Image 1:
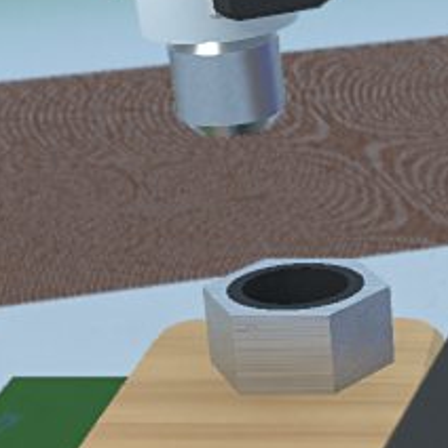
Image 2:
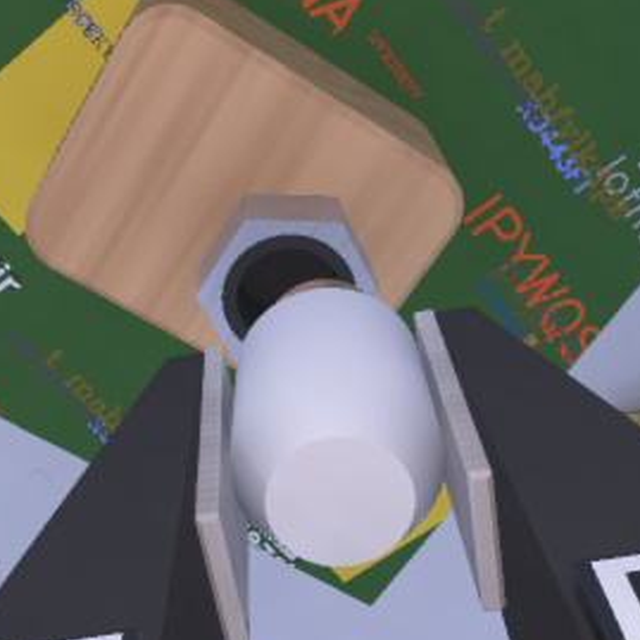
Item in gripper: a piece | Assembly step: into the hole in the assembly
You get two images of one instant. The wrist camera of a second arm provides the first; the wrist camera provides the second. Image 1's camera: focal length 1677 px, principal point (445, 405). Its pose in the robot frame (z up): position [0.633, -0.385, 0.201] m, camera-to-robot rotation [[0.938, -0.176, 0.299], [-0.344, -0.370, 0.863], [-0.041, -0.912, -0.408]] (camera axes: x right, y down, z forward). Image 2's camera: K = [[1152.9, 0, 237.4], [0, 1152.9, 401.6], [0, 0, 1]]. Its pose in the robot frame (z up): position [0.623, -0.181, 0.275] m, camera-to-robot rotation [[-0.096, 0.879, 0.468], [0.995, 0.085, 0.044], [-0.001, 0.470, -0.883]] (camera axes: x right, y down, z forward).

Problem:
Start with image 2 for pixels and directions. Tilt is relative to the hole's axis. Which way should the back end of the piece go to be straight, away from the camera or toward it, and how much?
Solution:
Away from the camera, 3 degrees.
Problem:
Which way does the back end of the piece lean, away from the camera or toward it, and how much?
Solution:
Toward the camera, 3 degrees.
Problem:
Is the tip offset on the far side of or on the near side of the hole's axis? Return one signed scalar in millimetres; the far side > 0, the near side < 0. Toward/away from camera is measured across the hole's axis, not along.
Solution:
-5.1
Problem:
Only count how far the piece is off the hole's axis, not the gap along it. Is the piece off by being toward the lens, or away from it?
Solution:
Toward the lens, 5.1 mm.
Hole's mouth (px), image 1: (295, 285)
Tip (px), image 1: (234, 124)
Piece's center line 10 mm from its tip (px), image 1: (224, 52)
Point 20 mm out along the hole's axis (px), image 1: (284, 147)
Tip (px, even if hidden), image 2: (324, 330)
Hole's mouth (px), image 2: (289, 298)
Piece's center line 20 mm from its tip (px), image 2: (330, 397)
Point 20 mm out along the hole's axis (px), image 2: (295, 359)
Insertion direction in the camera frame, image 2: [0.00, -0.47, 0.88]
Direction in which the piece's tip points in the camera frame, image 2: [0.04, -0.42, 0.91]
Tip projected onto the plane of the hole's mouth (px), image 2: (313, 261)
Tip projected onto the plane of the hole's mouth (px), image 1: (249, 286)
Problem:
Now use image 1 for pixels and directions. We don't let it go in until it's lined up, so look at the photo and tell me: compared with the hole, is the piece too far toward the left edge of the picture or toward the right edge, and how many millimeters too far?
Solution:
Toward the left edge, 6.4 mm
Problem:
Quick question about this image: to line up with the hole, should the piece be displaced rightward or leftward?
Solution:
It should be displaced rightward.
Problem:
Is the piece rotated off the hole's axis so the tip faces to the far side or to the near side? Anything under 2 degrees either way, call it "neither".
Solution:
Far side
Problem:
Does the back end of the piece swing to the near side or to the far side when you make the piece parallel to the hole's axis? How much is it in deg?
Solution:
3 degrees to the far side
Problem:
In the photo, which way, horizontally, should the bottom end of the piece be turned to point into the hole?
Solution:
Left
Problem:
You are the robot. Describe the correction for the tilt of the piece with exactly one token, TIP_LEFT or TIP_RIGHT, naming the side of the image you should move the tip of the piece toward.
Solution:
TIP_LEFT
